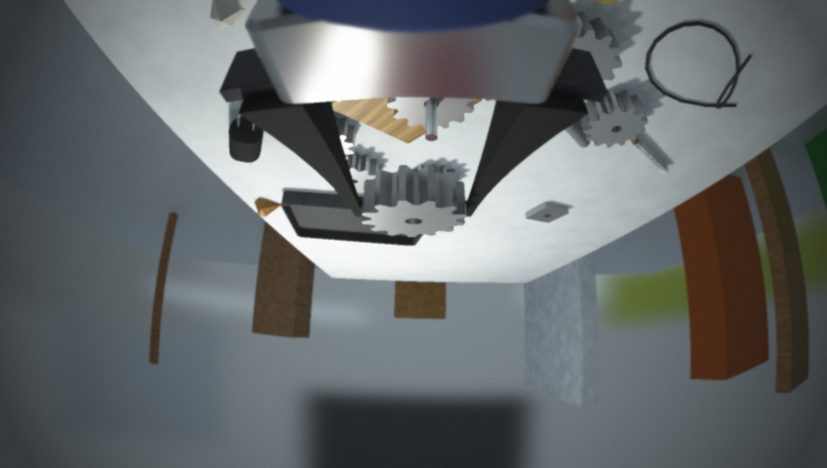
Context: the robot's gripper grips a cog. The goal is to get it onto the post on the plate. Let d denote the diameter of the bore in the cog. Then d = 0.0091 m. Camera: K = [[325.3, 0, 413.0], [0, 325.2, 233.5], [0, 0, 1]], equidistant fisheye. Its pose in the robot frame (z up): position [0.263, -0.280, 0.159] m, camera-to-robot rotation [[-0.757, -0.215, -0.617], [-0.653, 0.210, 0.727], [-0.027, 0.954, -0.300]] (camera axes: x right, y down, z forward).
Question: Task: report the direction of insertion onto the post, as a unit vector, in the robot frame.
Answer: [0.00, 0.00, -1.00]
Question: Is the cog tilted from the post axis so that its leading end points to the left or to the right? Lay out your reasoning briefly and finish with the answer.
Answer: Leading end at (413, 189)
10 mm back along its center line: (413, 207)
If it were straight, that would be at (413, 207)
The difference has a component of 0.5 px to the right
At about 1.94 px/mm, that's 0.5 / 1.94 = 0.3 mm
Its rear end leans asin(0.3 / 10) = 2° that way, so its leading end points to the left
So: Left
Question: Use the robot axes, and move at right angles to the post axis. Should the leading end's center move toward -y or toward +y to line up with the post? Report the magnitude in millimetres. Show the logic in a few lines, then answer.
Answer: Move to the right ≈ 9.1 mm, along [-0.75, -0.67, 0.00]
Move away from the viewer ≈ -1.5 mm, along [-0.67, 0.75, 0.00]
y: 9.1 × -0.67 + -1.5 × 0.75 = -7.2 mm
So: -y, 7.2 mm
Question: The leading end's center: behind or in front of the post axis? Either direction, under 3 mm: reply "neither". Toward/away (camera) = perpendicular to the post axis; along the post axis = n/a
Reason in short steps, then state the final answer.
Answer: Leading end at (413, 189), post at (431, 137)
Gap along the axis ≈ 32.2 mm
Pushed straight on, it lands at (415, 138)
Its miss has a component of 1.4 px away from the viewer
Scale that way ≈ 0.98 px/mm
Offset = 1.4 / 0.98 = 1.4 mm
So: neither
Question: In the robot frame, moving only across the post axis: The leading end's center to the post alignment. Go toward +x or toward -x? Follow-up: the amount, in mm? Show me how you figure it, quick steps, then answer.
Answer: Move to the right ≈ 9.1 mm, along [-0.75, -0.67, 0.00]
Move away from the viewer ≈ -1.5 mm, along [-0.67, 0.75, 0.00]
x: 9.1 × -0.75 + -1.5 × -0.67 = -5.8 mm
So: -x, 5.8 mm
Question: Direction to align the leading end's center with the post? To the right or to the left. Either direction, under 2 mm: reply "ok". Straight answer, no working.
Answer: Right
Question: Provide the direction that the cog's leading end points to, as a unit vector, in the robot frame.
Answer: [0.02, 0.02, -1.00]
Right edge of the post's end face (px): (437, 137)
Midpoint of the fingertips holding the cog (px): (413, 213)
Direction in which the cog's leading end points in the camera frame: [0.00, -0.95, 0.30]
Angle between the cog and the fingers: 90 deg
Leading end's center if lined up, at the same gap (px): (431, 188)
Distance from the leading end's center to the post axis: 9.3 mm
